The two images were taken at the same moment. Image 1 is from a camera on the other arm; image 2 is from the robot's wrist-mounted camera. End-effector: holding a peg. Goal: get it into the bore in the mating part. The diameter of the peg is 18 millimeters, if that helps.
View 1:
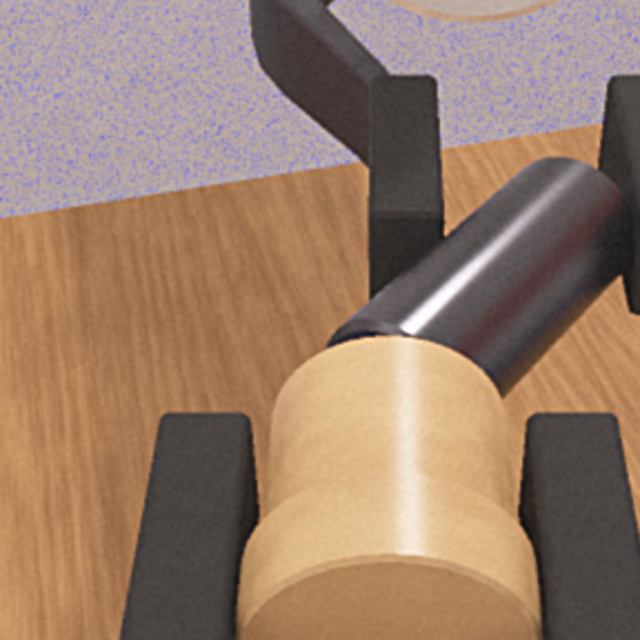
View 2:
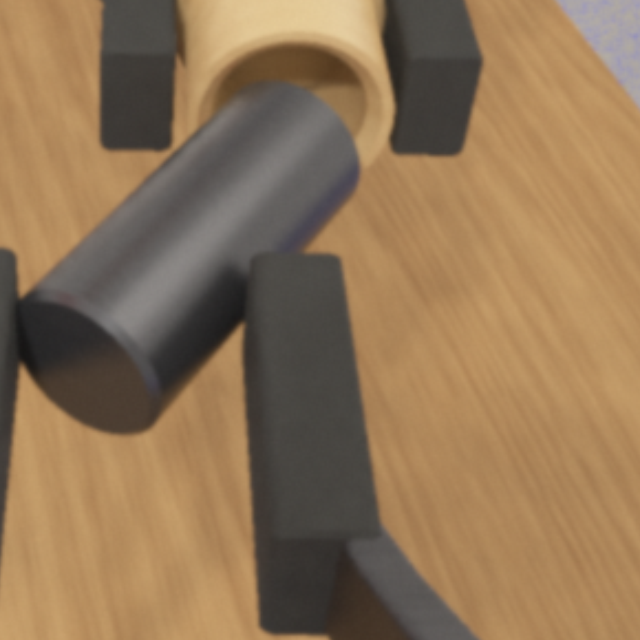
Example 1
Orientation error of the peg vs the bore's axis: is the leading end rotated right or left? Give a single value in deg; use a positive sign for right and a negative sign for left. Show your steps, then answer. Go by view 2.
Leading end at (292, 146)
30 mm back along its center line: (148, 297)
If it were straight, that would be at (315, 329)
The difference has a component of 163.0 px left
At about 9.98 px/mm, that's 163.0 / 9.98 = 16.3 mm
Its tail end leans asin(16.3 / 30) = 33° that way, so its leading end points right
Answer: 33
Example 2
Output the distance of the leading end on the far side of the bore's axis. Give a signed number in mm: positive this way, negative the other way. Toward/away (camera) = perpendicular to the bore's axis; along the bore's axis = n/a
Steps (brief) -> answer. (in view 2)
View 2: leading end at (292, 146), bore at (289, 119)
View 1: leading end at (388, 397), bore at (388, 428)
Let g be the gap along the axis, d the offset away from view 2's camera, and s the offset to the right in view 2
s ≈ 0.0 mm
In view 2 it looks 3.0 mm out along the axis: 0.59 g + 0.81 d = 3.0
In view 1 it looks 3.3 mm out along the axis: 0.67 g - 0.73 d + 0.14 s = 3.3
Solving: g = 5.0 mm, d = 0.1 mm
Answer: 0.1
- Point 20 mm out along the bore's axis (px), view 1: (388, 311)
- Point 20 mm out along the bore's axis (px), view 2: (303, 230)
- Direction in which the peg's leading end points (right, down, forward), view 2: [0.57, -0.59, 0.57]
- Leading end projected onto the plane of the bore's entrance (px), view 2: (289, 120)
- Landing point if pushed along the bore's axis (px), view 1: (388, 429)
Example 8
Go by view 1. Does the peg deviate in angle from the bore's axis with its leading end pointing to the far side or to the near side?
Near side
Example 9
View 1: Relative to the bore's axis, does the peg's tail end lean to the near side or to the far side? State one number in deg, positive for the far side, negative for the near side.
2
